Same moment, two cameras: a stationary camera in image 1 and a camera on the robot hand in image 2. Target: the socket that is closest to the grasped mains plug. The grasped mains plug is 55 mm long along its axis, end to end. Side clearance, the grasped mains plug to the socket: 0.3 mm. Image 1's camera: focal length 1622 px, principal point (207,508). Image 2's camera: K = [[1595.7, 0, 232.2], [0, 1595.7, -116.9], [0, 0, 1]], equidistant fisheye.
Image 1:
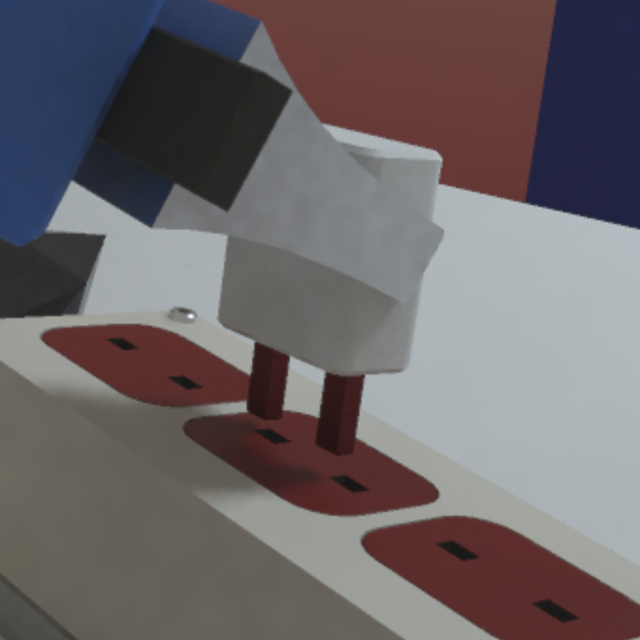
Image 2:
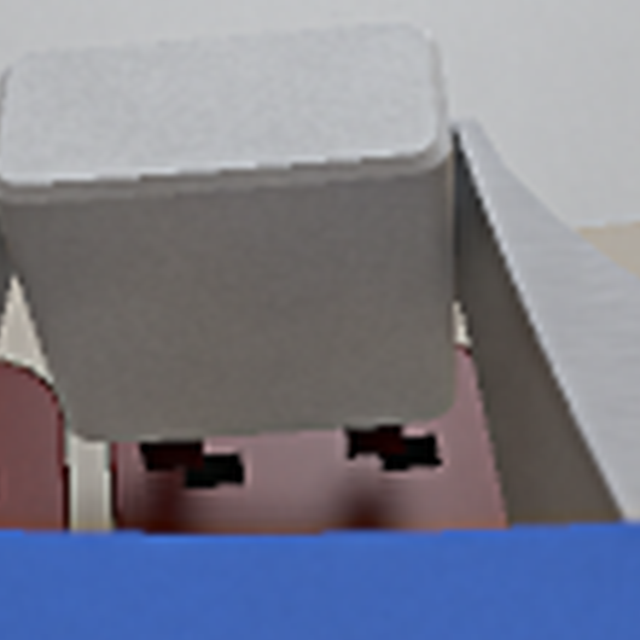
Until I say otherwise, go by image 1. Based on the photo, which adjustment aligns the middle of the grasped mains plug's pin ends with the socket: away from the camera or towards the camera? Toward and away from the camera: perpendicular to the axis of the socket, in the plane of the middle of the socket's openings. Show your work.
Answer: Image 1: tip at (297,432), socket at (309,459)
Image 2: tip at (275,451), socket at (311,462)
Let g be the gap along the axis, d the offset away from image 1's camera, and s the offset to the right in image 1
s ≈ -3.3 mm
In image 1 it looks 4.3 mm out along the axis: 0.93 g + 0.36 d = 4.3
In image 2 it looks -4.0 mm across the axis (right is positive): -0.81 d + 0.58 s = -4.0
Solving: g = 3.6 mm, d = 2.6 mm
Answer: towards

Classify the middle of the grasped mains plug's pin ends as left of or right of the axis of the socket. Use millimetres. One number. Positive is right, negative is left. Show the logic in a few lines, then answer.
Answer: Tip at (297,432), socket at (309,459)
Gap along the axis ≈ 3.6 mm
Pushed straight in, it lands at (293,450)
Its miss has a component of 17.7 px left
Scale that way ≈ 5.38 px/mm
Offset = 17.7 / 5.38 = 3.3 mm
Answer: -3.3

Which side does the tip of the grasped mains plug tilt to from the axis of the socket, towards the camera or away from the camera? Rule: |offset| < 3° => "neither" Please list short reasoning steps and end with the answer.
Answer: If it were straight, the grasped mains plug would be seen about 70° from end-on
It's seen about 75° from end-on
Its tail end leans 75 - 70 = 5° away from the camera, so its tip points towards the camera
Answer: towards

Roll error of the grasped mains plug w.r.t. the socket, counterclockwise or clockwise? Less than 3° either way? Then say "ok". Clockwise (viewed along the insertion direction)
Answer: clockwise
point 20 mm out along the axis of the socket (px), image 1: (333,358)
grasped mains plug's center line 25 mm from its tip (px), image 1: (316,300)
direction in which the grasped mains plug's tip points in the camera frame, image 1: [-0.12, 0.94, 0.32]
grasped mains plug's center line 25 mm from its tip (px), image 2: (251,315)
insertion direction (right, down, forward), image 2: [0.00, 0.81, 0.59]
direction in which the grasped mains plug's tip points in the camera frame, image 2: [0.11, 0.79, 0.60]
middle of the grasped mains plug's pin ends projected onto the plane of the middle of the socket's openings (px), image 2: (274,468)
